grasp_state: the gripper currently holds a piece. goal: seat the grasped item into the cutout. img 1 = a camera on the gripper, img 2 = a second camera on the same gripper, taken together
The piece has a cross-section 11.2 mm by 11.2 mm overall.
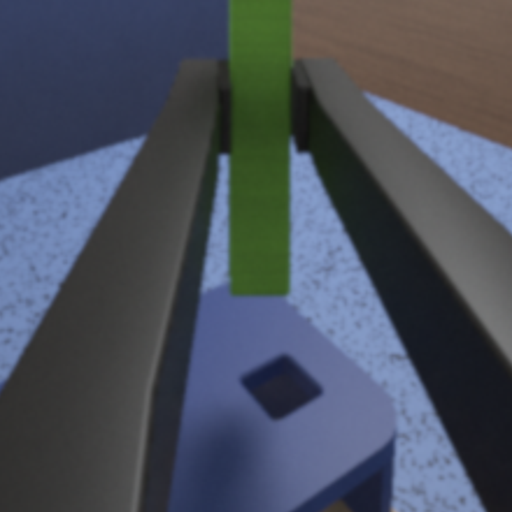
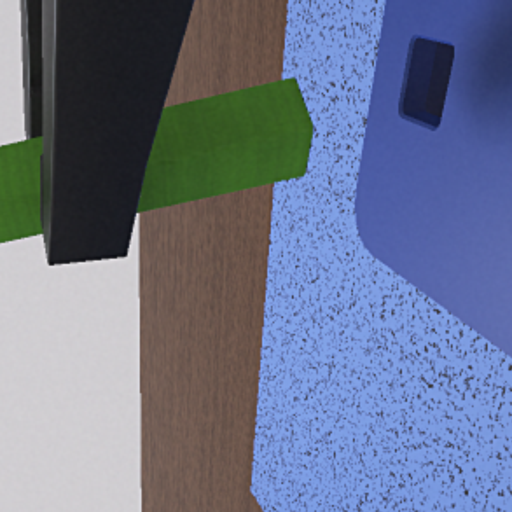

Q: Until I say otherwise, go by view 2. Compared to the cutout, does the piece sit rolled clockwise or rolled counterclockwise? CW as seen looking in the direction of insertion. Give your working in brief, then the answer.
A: Across its tip, its midline runs from (291, 101) to (310, 154)
Matched to the cutout, that would run from (290, 119) to (311, 136)
So it's rolled about 32° clockwise
=> clockwise
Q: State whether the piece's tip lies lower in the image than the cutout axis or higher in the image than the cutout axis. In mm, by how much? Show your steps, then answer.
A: Tip at (300, 127), cutout at (424, 82)
Gap along the axis ≈ 20.8 mm
Pushed straight in, it lands at (426, 114)
Its miss has a component of 33.0 px down in the image
Scale that way ≈ 6.79 px/mm
Offset = 33.0 / 6.79 = 4.9 mm
=> lower, 4.9 mm
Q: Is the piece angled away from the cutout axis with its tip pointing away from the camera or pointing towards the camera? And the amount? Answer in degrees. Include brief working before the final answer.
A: If it were straight, the piece would be seen about 66° from end-on
It's seen about 75° from end-on
Its back end leans 75 - 66 = 9° away from the camera, so its tip points towards the camera
=> towards, 9 degrees
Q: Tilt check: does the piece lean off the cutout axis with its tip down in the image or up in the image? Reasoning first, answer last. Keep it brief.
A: Tip at (300, 127)
30 mm back along its center line: (112, 170)
If it were straight, that would be at (113, 145)
The difference has a component of 25.1 px down in the image
At about 6.67 px/mm, that's 25.1 / 6.67 = 3.8 mm
Its back end leans asin(3.8 / 30) = 7° that way, so its tip points up in the image
=> up
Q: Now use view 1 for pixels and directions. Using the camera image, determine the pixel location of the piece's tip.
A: (258, 282)
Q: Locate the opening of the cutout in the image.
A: (280, 385)
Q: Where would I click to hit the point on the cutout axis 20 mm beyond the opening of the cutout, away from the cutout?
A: (281, 295)
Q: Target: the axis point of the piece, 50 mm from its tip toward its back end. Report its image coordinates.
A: (259, 22)
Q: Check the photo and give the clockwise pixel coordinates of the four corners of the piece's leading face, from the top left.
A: (228, 269), (284, 269), (290, 297), (229, 297)
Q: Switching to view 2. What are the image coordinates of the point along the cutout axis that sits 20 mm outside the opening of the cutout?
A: (303, 93)
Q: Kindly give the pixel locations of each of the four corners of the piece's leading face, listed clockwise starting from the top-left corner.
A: (295, 73), (315, 127), (305, 178), (287, 127)
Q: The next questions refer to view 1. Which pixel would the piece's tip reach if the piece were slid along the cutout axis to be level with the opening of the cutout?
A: (258, 374)
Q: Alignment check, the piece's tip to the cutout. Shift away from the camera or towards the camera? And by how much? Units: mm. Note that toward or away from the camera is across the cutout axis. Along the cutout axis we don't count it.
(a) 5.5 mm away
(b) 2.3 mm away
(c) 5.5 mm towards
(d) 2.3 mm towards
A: d
